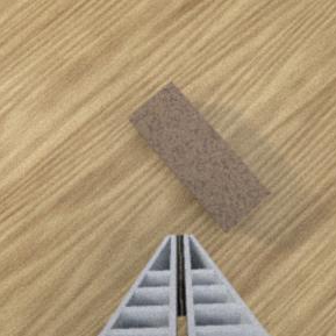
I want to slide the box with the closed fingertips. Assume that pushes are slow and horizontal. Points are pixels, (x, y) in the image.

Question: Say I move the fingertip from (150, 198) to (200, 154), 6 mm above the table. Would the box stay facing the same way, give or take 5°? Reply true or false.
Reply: true
